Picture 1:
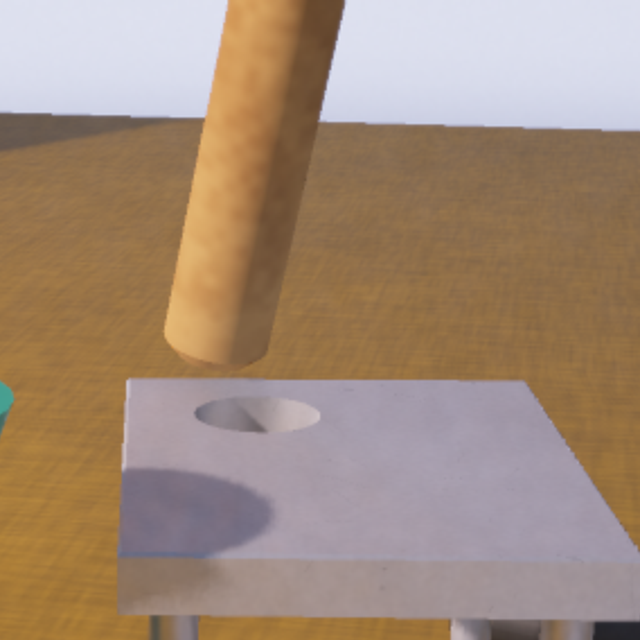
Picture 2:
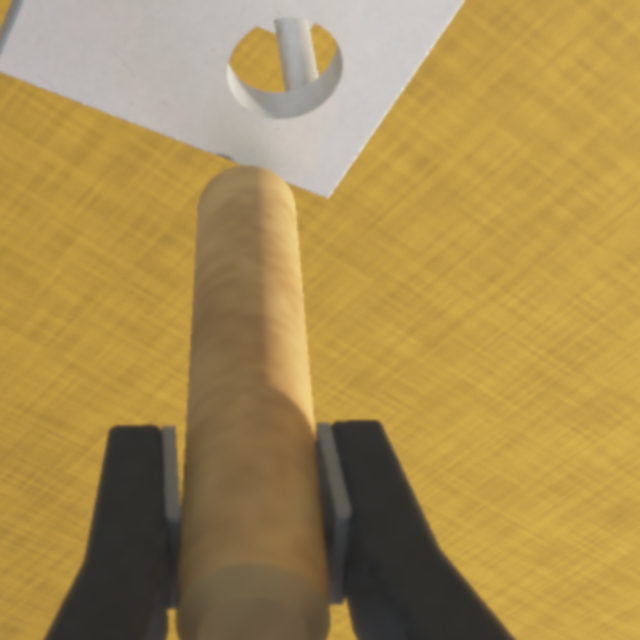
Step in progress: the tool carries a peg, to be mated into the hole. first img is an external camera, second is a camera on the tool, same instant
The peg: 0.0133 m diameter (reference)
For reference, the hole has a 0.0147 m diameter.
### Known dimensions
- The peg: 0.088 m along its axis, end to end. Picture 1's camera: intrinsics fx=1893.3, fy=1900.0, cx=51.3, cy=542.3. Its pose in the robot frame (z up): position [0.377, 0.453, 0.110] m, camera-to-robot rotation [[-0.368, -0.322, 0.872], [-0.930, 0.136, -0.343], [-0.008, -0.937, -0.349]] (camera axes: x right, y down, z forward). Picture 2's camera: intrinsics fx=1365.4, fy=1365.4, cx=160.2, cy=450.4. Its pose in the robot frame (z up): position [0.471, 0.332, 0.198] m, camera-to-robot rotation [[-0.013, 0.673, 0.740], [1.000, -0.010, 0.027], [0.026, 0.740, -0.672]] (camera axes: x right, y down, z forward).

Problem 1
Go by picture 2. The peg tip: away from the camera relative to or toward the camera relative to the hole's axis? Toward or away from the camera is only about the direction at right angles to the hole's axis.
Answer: Away
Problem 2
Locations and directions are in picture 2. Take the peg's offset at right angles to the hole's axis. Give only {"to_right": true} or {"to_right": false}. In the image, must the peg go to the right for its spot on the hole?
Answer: {"to_right": true}
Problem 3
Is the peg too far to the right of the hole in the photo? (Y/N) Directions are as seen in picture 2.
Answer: N
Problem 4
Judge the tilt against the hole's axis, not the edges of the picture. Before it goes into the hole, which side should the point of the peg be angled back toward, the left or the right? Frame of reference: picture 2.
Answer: It should be angled back toward the left.
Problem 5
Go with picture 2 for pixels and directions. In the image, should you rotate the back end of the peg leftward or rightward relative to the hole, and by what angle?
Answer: Rightward, 2°
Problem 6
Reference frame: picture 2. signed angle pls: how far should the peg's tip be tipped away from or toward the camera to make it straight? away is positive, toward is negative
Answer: -14°
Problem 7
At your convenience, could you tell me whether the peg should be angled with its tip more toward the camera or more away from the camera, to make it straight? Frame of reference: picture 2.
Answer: Toward
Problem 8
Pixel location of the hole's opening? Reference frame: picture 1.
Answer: (257, 414)
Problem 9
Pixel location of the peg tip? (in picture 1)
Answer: (212, 354)
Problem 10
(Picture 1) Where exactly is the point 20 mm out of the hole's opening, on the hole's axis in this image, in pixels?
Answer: (262, 244)
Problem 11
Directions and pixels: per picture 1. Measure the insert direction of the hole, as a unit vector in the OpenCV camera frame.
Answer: [0.01, 0.94, 0.35]
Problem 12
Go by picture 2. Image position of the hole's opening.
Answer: (285, 69)
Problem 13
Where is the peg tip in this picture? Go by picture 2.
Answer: (246, 205)
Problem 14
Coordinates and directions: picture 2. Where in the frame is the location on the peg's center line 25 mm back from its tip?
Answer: (247, 290)
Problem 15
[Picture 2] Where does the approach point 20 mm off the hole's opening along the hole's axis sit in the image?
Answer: (300, 164)
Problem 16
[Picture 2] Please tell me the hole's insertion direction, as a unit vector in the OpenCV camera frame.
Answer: [-0.03, -0.74, 0.67]
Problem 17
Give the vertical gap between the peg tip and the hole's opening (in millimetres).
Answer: 1.9
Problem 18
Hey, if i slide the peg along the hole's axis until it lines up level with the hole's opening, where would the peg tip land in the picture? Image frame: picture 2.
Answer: (245, 196)
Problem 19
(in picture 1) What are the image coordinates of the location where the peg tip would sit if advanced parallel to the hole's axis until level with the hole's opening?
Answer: (212, 369)
